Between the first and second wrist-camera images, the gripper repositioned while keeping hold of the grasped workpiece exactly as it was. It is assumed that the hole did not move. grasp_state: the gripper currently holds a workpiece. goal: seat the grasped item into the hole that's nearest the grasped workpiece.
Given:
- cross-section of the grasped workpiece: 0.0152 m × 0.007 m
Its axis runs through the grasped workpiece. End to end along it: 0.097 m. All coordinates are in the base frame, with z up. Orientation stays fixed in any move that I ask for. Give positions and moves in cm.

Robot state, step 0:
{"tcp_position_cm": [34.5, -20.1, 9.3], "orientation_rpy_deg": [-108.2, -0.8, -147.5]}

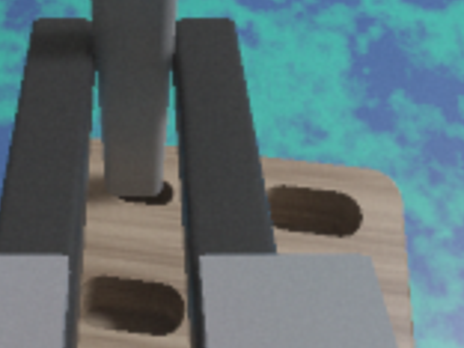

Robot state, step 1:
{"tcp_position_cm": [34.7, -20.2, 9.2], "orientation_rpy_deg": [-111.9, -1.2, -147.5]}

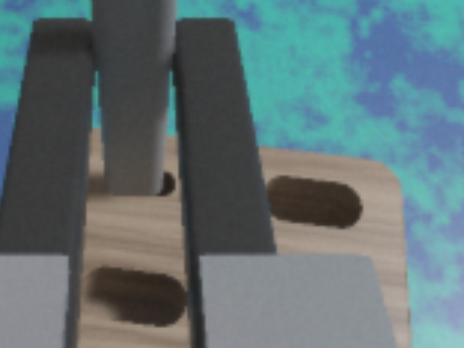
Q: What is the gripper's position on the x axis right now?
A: 34.7

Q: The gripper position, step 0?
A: [34.5, -20.1, 9.3]
